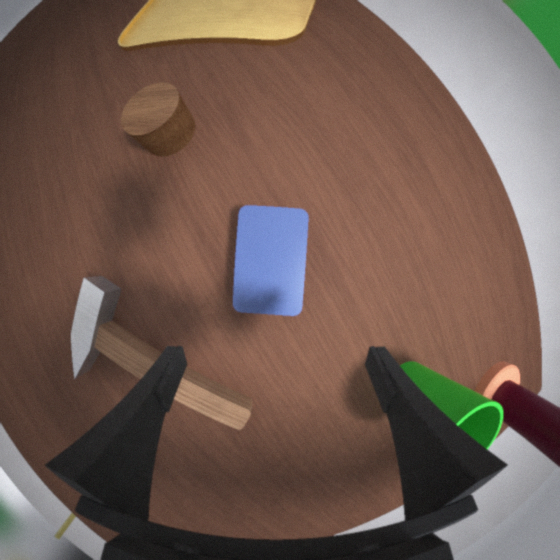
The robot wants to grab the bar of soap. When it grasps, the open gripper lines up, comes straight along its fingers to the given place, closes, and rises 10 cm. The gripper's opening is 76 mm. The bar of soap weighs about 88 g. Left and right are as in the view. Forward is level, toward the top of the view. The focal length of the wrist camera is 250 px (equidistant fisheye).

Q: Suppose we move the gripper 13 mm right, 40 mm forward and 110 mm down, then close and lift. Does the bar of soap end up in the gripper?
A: No.

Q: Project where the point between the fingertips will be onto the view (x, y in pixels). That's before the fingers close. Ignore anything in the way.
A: [292, 260]
